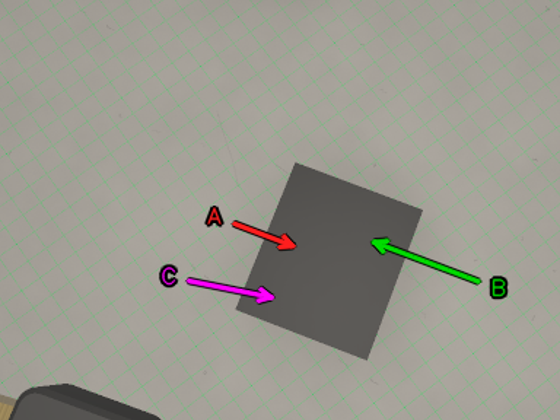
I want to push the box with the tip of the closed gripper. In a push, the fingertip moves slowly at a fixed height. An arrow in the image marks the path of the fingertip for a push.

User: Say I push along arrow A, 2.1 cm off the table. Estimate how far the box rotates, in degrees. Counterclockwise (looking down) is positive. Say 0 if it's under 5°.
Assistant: 0
